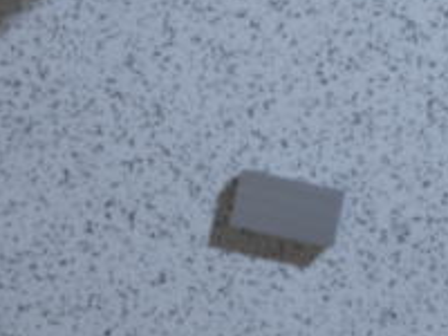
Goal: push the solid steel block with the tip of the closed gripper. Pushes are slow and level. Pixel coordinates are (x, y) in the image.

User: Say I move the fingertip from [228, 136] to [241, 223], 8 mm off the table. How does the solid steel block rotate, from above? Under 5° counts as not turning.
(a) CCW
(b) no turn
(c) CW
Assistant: a
